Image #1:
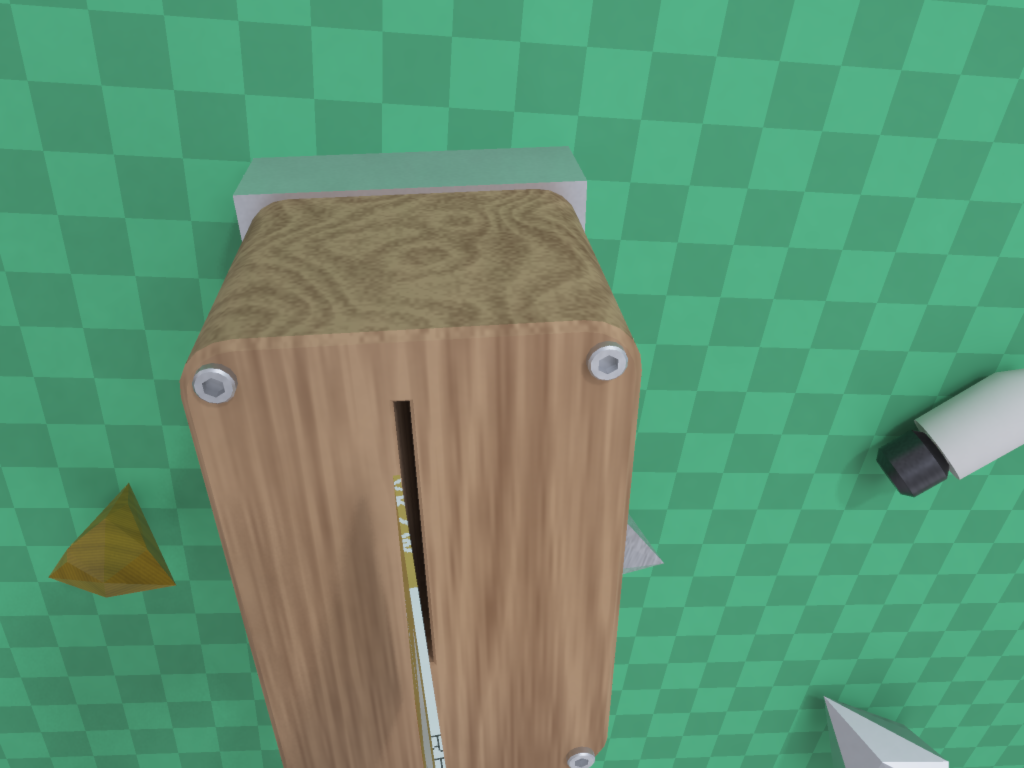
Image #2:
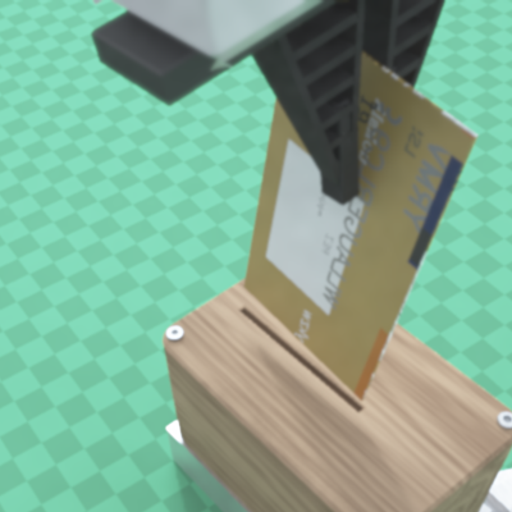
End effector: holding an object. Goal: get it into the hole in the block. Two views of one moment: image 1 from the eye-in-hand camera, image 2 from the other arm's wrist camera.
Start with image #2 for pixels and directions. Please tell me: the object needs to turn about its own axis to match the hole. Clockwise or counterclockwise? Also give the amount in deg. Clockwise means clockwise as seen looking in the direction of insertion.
1° counterclockwise

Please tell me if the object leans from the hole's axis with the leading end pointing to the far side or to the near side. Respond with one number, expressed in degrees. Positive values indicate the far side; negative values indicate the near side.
-1

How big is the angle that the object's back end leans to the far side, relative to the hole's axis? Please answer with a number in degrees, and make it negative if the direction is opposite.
1

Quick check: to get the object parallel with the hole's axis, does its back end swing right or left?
Left

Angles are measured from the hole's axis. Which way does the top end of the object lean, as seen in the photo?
Right

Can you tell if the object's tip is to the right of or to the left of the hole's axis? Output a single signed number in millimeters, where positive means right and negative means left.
0.5

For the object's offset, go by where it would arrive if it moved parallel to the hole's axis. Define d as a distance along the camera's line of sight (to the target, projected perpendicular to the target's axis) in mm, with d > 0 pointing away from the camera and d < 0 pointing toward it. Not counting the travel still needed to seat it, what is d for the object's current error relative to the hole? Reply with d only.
-2.2
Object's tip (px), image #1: (408, 605)
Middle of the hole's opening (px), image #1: (415, 549)
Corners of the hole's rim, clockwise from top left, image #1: (393, 404), (409, 403), (433, 663), (420, 664)
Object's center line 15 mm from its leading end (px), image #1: (421, 696)
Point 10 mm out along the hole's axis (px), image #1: (415, 597)
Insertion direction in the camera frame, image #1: [-0.09, -0.54, 0.83]
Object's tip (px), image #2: (301, 341)
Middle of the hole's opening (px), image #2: (298, 356)
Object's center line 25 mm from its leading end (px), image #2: (318, 281)
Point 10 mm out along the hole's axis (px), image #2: (299, 335)
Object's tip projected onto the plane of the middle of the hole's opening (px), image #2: (299, 361)
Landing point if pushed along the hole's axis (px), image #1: (409, 558)
